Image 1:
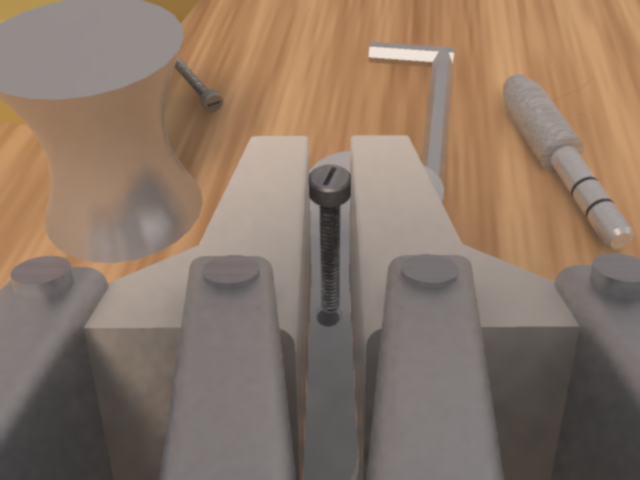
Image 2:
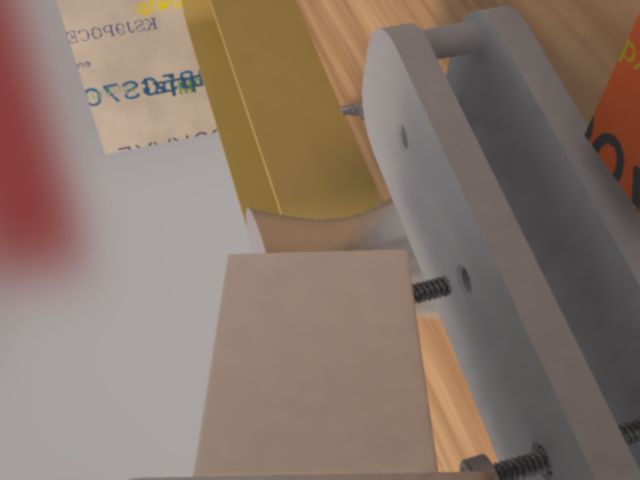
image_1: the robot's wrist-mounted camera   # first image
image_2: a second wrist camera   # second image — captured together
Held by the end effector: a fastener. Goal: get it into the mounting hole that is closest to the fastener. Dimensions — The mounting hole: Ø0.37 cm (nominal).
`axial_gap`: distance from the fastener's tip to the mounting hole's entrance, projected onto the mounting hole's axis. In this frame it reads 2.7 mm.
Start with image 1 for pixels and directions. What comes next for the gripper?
It's lined up and straight, so slide it straight in.
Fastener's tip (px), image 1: (330,306)
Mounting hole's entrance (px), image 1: (327,315)
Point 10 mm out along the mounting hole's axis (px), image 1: (327,272)
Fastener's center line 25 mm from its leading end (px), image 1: (329,182)
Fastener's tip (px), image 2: (447,285)
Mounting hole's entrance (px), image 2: (463,280)
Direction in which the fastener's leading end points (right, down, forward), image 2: [0.96, -0.22, 0.18]
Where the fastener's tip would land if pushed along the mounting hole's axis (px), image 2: (465,280)
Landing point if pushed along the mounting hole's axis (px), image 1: (330,317)
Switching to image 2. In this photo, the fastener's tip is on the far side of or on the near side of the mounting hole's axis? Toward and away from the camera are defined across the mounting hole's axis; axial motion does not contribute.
Near side
